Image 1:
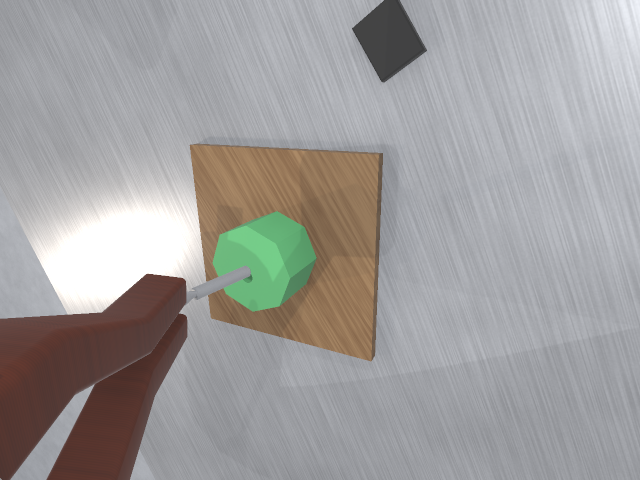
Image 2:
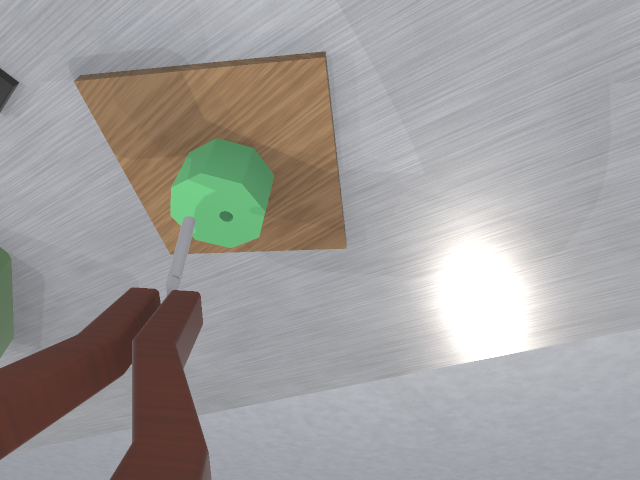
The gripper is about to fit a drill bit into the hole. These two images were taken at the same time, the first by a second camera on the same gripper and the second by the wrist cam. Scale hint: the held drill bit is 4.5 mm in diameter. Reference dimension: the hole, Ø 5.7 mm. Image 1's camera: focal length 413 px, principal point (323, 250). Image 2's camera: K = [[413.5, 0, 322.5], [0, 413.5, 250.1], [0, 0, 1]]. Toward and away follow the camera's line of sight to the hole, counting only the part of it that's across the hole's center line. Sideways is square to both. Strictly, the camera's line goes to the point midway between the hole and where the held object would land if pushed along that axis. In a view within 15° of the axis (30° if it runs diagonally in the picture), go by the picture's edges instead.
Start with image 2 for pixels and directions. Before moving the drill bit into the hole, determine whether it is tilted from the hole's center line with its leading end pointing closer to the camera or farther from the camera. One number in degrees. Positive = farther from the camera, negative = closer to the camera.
-10

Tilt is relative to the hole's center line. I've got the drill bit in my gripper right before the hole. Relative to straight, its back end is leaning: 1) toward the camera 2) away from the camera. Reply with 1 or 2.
2

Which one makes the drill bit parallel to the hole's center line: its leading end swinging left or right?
Right

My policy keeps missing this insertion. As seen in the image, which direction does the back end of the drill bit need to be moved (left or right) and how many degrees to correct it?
Left, 7 degrees

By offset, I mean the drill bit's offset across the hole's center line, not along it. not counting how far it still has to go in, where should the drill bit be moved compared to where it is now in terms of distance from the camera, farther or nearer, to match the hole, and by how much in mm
farther, 2.8 mm

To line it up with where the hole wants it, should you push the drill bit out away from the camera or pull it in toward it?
Push out

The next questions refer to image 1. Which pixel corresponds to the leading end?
(247, 270)

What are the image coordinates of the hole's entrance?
(246, 276)

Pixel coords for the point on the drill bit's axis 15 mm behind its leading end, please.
(216, 284)

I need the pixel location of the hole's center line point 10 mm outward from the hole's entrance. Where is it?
(232, 286)

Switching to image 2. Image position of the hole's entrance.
(226, 216)

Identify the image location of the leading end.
(189, 219)

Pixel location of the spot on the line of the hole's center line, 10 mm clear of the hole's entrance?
(220, 233)

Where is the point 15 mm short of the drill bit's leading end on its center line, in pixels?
(180, 253)

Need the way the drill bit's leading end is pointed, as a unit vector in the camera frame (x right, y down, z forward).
[0.04, -0.85, 0.53]

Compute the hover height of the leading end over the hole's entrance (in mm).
11.0

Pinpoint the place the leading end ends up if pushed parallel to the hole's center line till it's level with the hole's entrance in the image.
(197, 200)

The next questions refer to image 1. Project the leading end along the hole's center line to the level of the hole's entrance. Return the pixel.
(263, 261)

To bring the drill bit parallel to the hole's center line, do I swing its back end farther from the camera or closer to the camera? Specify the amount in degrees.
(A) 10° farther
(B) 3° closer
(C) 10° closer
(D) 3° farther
C

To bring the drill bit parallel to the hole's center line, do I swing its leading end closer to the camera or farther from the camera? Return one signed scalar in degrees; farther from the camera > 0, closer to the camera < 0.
10

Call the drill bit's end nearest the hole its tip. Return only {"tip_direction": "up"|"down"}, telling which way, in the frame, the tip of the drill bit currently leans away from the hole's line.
{"tip_direction": "down"}

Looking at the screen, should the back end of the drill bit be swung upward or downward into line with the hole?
downward
